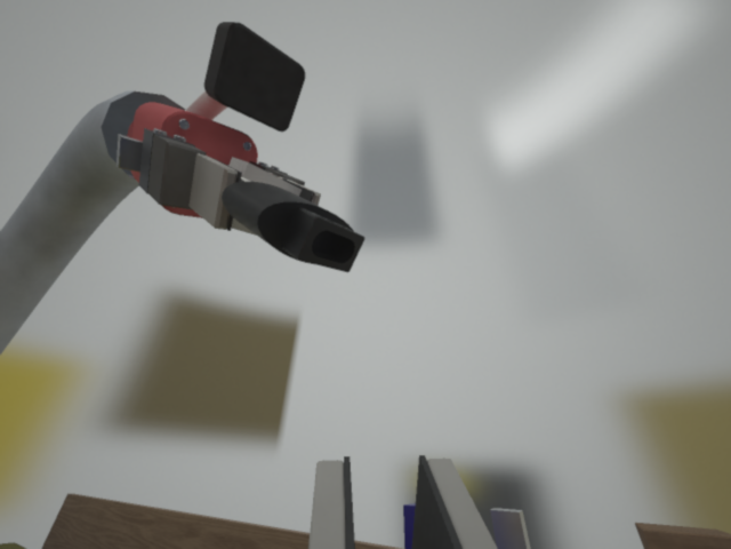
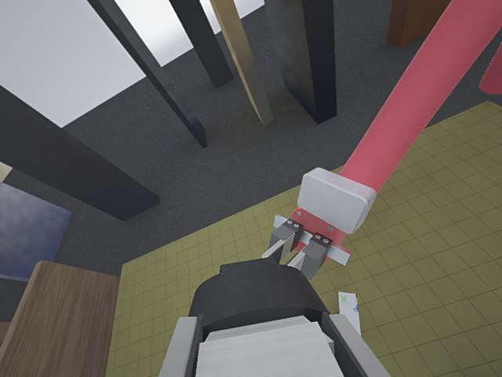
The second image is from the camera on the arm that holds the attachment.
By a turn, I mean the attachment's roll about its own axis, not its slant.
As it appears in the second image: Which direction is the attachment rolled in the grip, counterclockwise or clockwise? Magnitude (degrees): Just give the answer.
10° counterclockwise
